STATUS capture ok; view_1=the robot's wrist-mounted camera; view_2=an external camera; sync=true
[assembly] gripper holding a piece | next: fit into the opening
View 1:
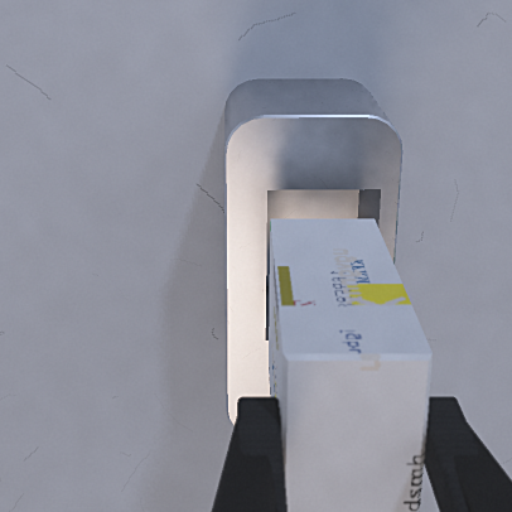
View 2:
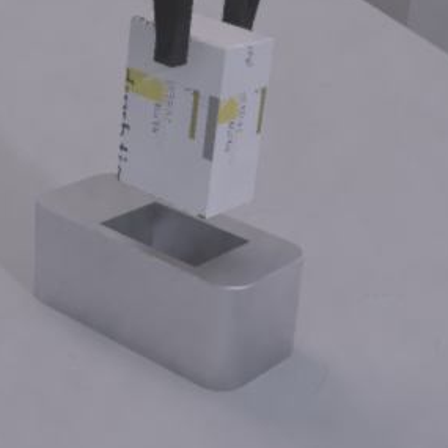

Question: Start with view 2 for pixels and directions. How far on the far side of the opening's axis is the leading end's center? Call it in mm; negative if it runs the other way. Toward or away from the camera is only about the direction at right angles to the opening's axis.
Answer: 1.2
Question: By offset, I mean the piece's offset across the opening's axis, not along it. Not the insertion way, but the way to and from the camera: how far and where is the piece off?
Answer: 1.2 mm too far from the camera
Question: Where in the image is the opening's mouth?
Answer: [174, 232]
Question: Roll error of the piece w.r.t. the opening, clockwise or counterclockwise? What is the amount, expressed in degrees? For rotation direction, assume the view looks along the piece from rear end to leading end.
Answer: 0 degrees
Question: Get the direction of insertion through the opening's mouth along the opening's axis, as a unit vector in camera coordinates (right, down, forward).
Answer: [-0.10, 0.93, 0.34]
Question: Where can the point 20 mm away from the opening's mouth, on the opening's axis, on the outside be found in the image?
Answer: [178, 181]
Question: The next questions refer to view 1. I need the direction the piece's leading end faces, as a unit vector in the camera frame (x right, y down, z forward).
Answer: [0.00, -0.28, 0.96]
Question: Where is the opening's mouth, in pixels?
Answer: [321, 267]
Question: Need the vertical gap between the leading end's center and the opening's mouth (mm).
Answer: 15.7 mm
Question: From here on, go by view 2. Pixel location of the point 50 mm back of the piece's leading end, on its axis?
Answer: [199, 57]
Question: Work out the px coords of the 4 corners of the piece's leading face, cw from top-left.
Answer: [119, 181], [165, 166], [248, 202], [204, 219]
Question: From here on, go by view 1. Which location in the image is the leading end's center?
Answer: [319, 293]
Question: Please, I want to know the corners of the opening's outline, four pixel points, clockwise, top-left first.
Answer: [267, 190], [381, 189], [371, 339], [265, 340]
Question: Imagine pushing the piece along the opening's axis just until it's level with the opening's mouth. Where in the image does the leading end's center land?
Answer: [312, 264]
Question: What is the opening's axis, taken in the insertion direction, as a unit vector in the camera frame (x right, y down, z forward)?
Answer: [-0.02, -0.31, 0.95]
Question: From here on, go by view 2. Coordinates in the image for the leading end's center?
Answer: [184, 191]
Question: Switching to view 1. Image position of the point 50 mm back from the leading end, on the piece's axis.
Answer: [345, 418]
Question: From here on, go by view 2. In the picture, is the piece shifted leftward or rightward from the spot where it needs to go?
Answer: It's shifted rightward.
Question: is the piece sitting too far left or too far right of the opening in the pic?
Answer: too far right
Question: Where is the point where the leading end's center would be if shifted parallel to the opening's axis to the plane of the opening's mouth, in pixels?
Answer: [180, 231]
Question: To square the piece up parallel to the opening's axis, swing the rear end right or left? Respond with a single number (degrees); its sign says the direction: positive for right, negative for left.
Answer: -2
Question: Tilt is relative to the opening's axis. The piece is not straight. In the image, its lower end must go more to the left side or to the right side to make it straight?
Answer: right
